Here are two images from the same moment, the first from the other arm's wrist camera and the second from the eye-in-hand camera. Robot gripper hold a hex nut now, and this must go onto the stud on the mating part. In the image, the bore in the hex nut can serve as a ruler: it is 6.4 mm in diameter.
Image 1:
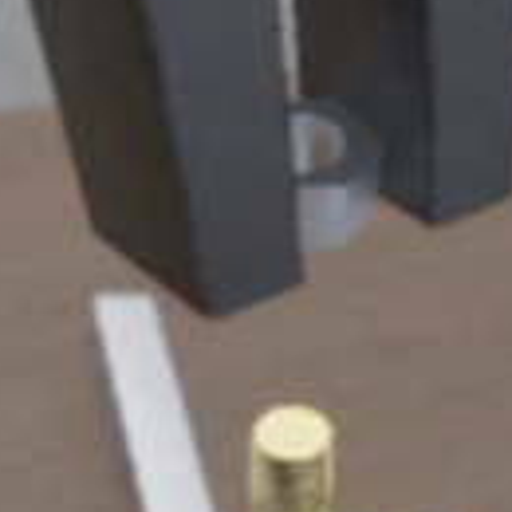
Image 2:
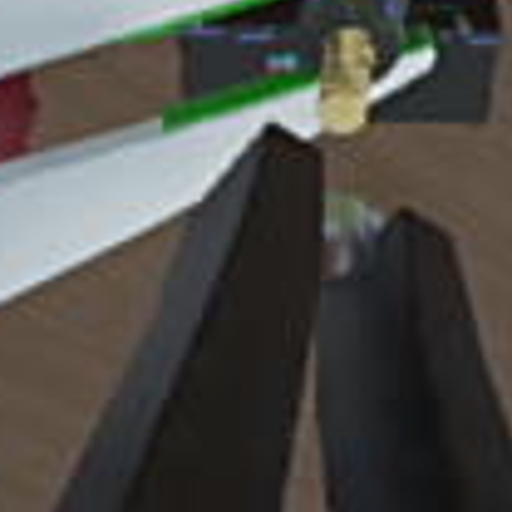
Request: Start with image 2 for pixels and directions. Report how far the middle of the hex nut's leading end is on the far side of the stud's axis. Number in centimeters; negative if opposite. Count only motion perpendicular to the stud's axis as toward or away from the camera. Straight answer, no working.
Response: 0.00
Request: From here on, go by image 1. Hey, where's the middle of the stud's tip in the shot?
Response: (292,432)
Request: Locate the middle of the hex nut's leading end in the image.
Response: (294,206)
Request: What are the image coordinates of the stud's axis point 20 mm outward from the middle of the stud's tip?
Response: (294,211)
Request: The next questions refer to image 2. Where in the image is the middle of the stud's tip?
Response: (340,114)
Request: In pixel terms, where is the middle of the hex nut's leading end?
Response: (325,223)
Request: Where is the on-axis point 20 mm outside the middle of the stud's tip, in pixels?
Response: (325,221)
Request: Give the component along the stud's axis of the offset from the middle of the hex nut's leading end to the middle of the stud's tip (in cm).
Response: 2.04 cm
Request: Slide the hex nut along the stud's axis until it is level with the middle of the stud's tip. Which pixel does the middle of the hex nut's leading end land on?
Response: (340,113)
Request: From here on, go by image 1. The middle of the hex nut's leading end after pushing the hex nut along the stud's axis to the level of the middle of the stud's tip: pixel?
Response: (292,432)
